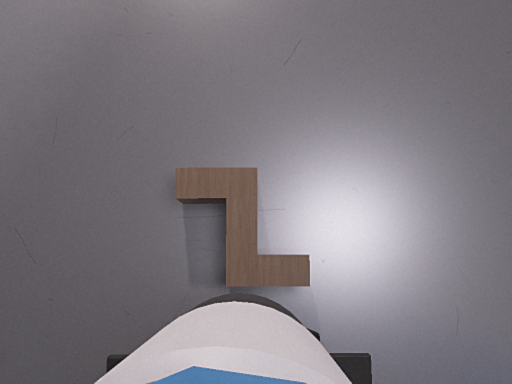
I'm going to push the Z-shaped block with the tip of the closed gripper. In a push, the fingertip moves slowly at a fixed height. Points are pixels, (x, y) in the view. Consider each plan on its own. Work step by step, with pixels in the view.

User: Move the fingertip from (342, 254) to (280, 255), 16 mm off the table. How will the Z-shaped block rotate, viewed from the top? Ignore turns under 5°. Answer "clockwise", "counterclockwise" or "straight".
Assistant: Center of mass: (242, 227)
Looking along the push, its line passes 18 mm left of the center of mass.
Pushing on the left turns it clockwise.
Answer: clockwise

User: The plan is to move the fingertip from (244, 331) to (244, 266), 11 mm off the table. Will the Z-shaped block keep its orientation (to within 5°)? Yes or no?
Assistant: Center of mass: (242, 227)
Looking along the push, its line passes 1 mm right of the center of mass.
That leaves almost no lever to turn it.
Answer: Yes

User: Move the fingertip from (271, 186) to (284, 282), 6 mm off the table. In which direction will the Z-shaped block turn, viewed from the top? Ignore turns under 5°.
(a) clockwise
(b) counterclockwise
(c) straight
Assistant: Center of mass: (242, 227)
Looking along the push, its line passes 23 mm left of the center of mass.
Pushing on the left turns it clockwise.
Answer: a

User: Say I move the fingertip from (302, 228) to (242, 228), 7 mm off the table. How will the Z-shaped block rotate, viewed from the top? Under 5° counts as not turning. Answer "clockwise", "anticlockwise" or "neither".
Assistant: Center of mass: (242, 227)
The line of the push goes through the center of mass.
That leaves almost no lever to turn it.
Answer: neither

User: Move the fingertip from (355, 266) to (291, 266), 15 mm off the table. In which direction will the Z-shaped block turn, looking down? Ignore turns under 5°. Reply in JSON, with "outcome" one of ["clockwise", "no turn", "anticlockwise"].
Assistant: Center of mass: (242, 227)
Looking along the push, its line passes 26 mm left of the center of mass.
Pushing on the left turns it clockwise.
Answer: {"outcome": "clockwise"}

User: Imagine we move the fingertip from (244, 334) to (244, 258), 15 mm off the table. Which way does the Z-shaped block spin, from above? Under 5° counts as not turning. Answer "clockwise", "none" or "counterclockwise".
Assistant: Center of mass: (242, 227)
Looking along the push, its line passes 1 mm right of the center of mass.
That leaves almost no lever to turn it.
Answer: none
